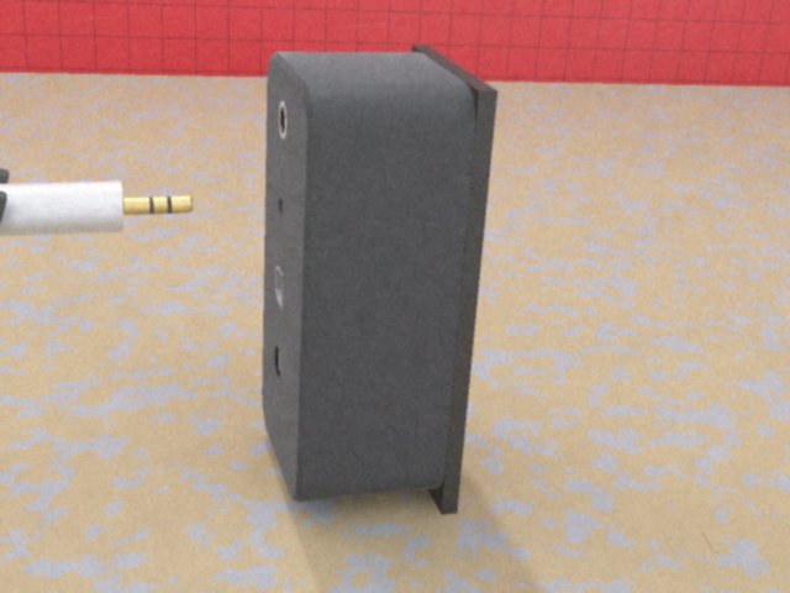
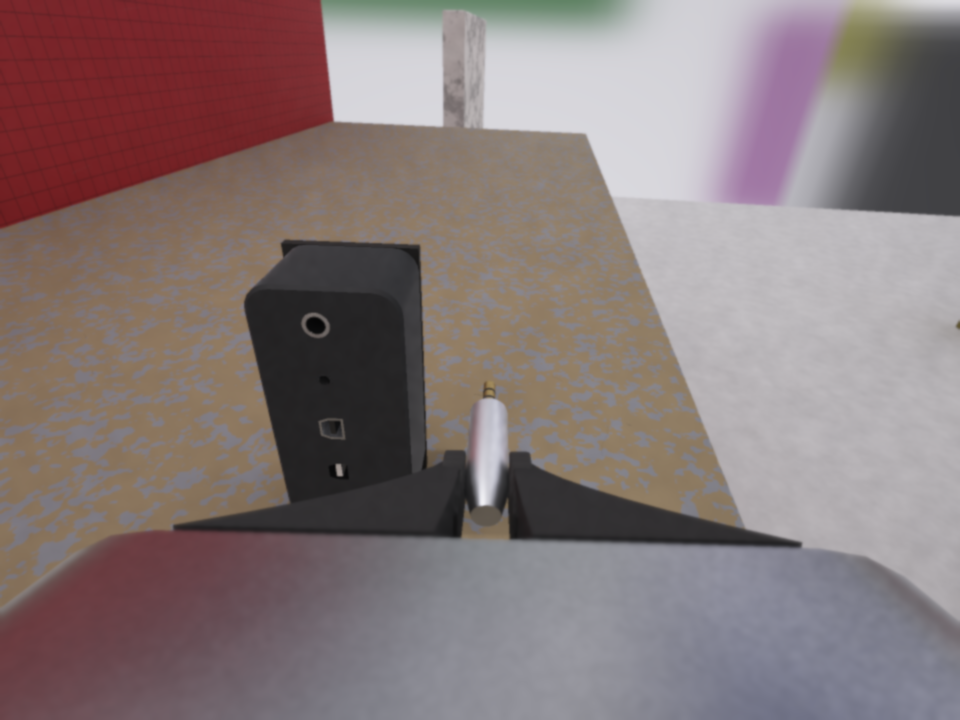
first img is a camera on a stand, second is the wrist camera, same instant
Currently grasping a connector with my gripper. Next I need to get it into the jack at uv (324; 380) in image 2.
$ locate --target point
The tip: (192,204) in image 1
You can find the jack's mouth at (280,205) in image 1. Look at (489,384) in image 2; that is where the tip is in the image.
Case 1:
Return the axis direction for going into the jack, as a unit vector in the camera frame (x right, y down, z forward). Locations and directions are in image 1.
[0.96, -0.05, 0.28]

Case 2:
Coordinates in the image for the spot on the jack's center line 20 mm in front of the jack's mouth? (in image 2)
(307,413)

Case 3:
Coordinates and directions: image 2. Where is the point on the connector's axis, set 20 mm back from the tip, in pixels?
(488,427)

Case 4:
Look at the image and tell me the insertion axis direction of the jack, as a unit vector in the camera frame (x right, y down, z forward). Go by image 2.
[0.03, -0.52, 0.85]

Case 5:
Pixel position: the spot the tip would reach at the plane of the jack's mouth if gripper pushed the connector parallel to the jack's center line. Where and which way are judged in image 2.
(490,335)

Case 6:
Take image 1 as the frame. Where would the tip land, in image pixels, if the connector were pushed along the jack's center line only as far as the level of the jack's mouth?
(337,199)

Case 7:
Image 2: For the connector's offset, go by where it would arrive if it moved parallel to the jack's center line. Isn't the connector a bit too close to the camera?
Yes

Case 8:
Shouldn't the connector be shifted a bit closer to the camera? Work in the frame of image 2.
No

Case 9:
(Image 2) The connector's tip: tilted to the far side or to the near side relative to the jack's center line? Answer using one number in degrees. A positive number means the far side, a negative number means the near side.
0
